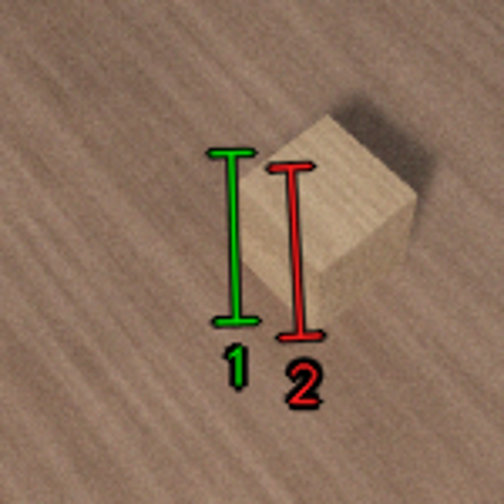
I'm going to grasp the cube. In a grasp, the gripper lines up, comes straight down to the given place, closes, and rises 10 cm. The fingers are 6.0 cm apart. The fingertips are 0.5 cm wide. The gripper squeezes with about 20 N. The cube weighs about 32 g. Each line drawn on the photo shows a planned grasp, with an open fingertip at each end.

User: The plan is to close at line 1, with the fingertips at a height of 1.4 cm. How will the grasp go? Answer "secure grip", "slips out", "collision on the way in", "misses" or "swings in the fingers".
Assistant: slips out
